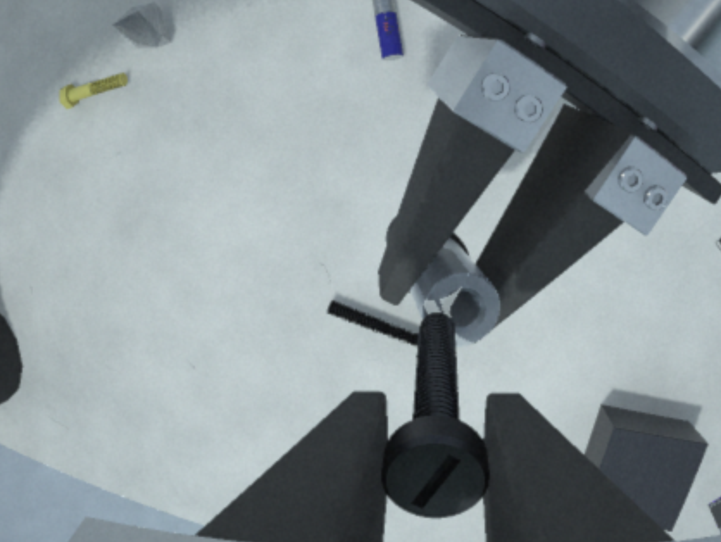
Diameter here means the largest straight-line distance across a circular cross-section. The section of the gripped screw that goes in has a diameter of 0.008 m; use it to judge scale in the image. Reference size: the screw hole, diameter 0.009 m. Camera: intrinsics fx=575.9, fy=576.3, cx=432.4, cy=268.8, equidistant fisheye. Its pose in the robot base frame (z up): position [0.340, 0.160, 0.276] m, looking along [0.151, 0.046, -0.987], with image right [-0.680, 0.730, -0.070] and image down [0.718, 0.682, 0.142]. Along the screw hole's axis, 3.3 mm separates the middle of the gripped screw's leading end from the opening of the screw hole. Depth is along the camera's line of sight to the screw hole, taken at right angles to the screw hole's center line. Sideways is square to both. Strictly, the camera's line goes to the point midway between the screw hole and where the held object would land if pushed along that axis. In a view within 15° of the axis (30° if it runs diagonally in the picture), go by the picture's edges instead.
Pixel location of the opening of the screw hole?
(462, 311)
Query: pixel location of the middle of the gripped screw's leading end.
(437, 327)
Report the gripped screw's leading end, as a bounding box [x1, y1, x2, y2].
[419, 311, 454, 343]
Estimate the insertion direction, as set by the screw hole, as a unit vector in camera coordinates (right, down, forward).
[-0.18, -0.30, 0.94]
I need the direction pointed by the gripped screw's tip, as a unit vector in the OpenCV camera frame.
[0.01, -0.31, 0.95]
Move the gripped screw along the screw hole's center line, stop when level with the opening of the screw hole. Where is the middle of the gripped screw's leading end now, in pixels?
(434, 321)
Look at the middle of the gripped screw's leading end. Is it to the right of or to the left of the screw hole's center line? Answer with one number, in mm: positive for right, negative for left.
-7
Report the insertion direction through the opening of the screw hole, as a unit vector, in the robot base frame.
[0.05, -0.29, -0.96]
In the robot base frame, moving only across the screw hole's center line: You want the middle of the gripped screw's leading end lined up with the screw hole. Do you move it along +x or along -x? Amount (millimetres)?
6 mm -x
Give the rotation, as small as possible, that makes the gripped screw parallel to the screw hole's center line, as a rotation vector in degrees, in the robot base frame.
[-8, -7, 2]
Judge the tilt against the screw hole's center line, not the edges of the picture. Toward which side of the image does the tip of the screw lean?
Right
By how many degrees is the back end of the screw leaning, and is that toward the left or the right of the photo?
10°, toward the left.
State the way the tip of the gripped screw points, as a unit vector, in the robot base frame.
[-0.08, -0.16, -0.98]
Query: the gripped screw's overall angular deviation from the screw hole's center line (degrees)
11
